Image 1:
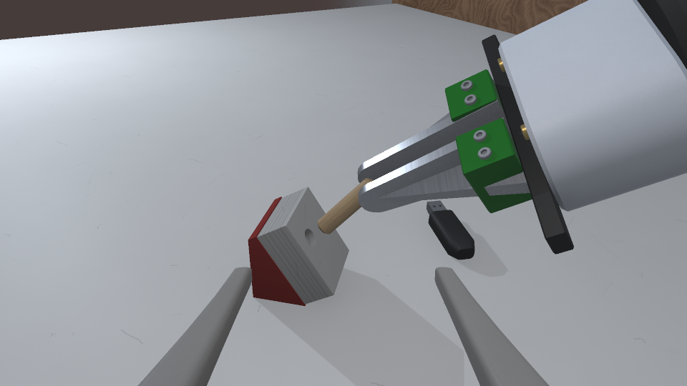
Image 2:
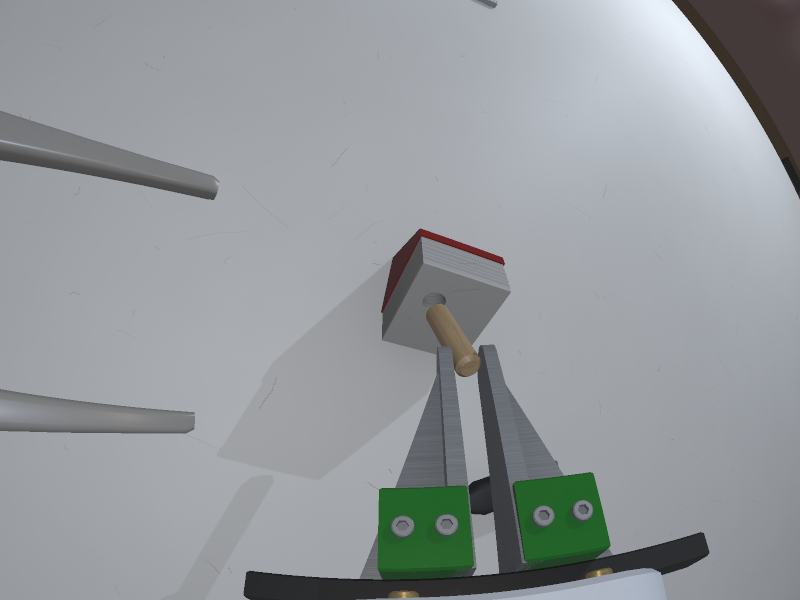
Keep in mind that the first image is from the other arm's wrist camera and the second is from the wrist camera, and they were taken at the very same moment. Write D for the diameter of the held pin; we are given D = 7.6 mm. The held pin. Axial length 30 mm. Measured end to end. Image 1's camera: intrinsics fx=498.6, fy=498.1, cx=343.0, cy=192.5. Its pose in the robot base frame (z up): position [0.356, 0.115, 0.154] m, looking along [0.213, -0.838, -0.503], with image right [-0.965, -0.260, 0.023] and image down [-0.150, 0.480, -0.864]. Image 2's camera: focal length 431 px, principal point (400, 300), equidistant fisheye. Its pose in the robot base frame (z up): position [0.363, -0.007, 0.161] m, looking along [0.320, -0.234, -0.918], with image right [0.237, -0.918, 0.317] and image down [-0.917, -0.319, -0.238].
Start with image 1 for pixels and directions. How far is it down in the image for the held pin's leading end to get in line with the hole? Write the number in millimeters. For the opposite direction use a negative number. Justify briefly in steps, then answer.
Tip at (322, 228), hole at (310, 237)
Gap along the axis ≈ 8.2 mm
Pushed straight in, it lands at (306, 234)
Its miss has a component of 4.1 px up in the image
Scale that way ≈ 2.34 px/mm
Offset = 4.1 / 2.34 = 1.8 mm
So: 1.8

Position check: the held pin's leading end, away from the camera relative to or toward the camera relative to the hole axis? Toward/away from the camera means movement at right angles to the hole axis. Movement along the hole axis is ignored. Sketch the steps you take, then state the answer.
Image 1: tip at (322, 228), hole at (310, 237)
Image 2: tip at (436, 312), hole at (434, 301)
Let g be the gap along the axis, d the offset away from image 1's camera, and s the offset downward in image 1
s ≈ -1.7 mm
In image 1 it looks 6.1 mm out along the axis: 0.87 g + 0.49 d = 6.1
In image 2 it looks 0.2 mm across the axis (right is positive): 0.59 d - 0.81 s = 0.2
Solving: g = 8.1 mm, d = -2.0 mm
So: Toward

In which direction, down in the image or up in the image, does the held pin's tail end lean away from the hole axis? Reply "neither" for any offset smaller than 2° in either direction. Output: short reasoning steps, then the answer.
Tip at (322, 228)
20 mm back along its center line: (356, 199)
If it were straight, that would be at (363, 212)
The difference has a component of 15.3 px up in the image
At about 2.47 px/mm, that's 15.3 / 2.47 = 6.2 mm
Its tail end leans asin(6.2 / 20) = 18° that way, so its tip points down in the image
So: Up

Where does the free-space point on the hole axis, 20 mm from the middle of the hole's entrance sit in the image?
(349, 222)

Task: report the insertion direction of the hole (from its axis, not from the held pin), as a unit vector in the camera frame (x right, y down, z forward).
[-0.84, 0.35, 0.41]

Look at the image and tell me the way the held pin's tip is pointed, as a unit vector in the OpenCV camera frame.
[-0.70, 0.62, 0.36]

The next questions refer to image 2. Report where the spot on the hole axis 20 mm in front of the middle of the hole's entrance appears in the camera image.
(438, 344)

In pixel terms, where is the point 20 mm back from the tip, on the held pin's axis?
(457, 347)

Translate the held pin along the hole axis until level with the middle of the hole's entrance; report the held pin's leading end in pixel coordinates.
(434, 295)
